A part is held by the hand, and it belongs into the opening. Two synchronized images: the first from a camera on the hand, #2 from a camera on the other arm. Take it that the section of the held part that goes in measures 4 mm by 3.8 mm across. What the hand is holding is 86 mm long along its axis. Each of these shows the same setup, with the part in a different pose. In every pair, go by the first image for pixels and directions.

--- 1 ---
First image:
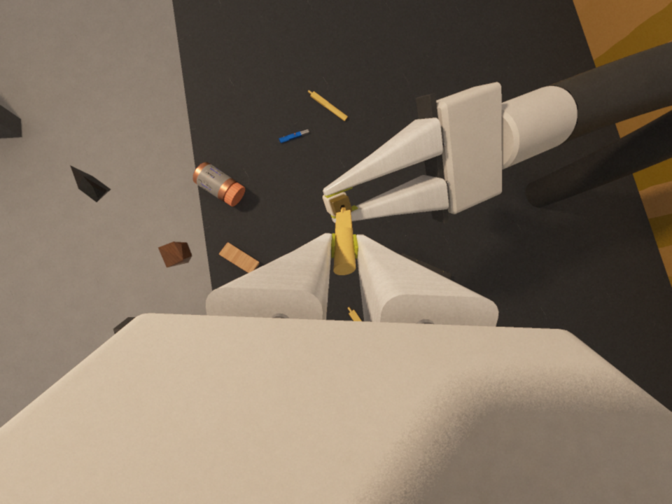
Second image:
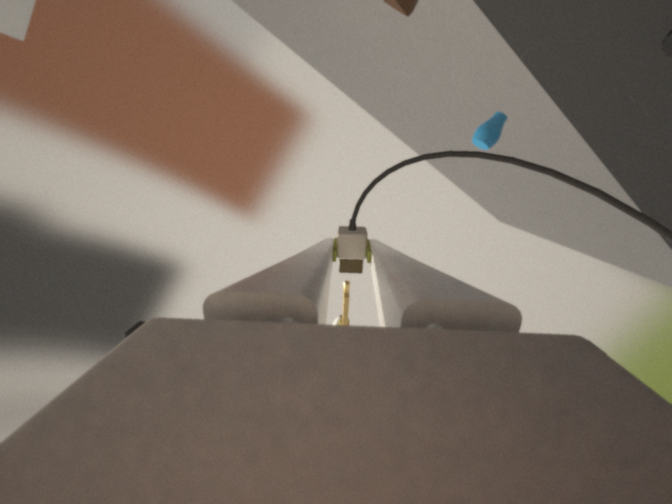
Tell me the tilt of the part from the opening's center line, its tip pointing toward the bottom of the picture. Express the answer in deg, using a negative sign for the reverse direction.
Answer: -6
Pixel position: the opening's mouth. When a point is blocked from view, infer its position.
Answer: [342, 207]

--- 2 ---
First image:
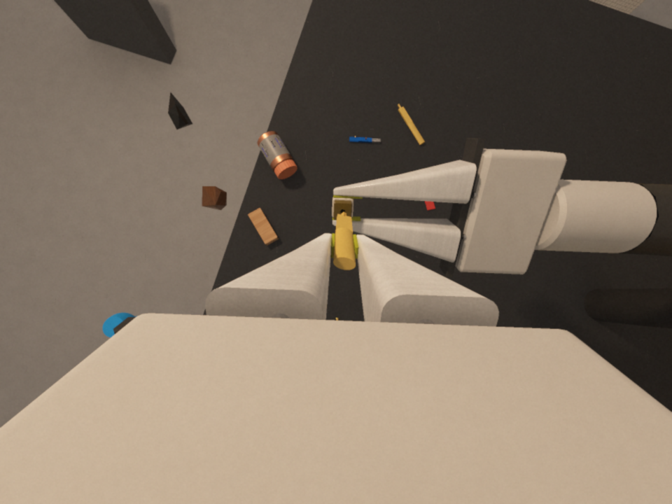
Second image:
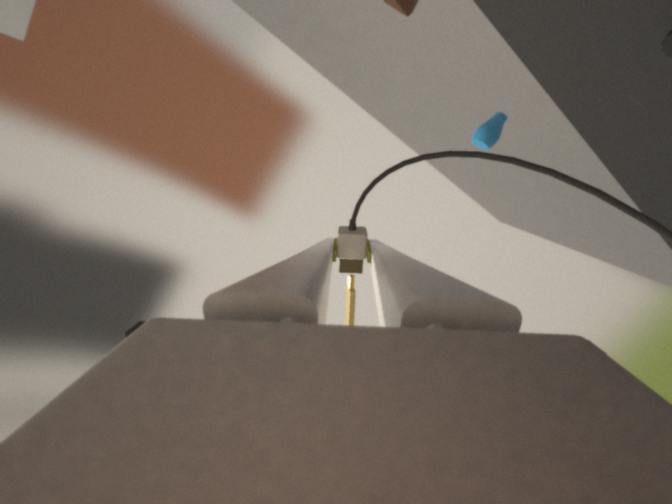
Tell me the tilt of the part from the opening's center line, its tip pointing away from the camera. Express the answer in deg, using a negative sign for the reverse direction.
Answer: 0
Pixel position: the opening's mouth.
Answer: [342, 211]

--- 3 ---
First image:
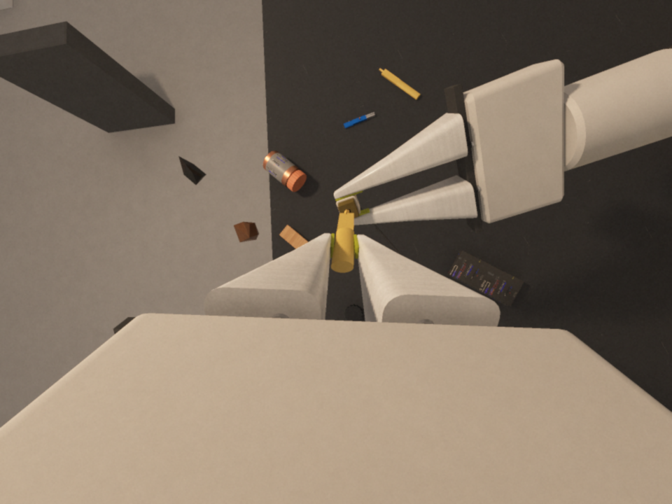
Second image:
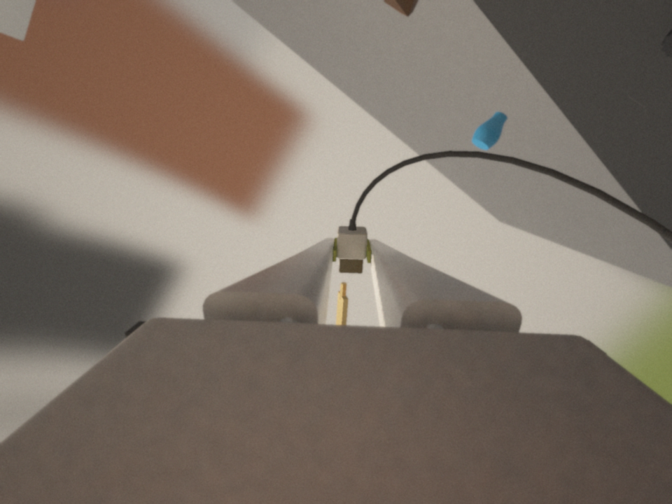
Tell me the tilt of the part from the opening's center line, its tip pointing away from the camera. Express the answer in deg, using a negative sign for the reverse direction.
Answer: 1
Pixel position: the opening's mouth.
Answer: [348, 211]

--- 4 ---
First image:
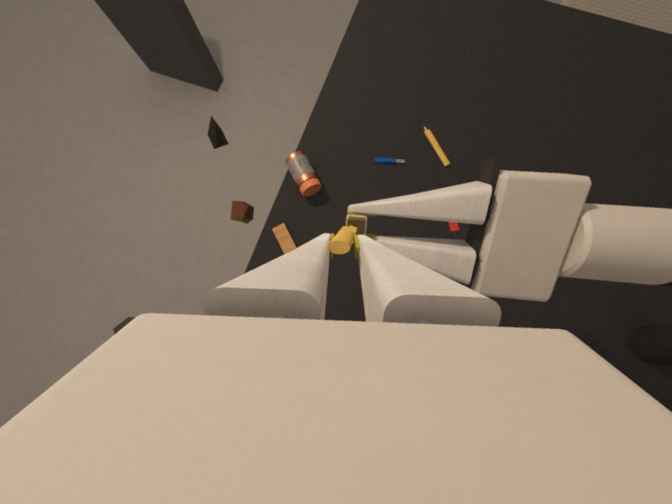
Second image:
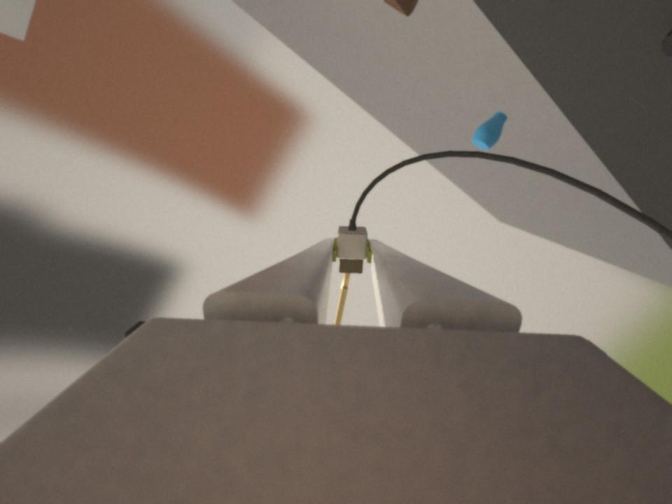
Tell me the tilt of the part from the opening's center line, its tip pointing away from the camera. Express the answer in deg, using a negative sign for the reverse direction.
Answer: 8
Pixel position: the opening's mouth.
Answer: [355, 228]
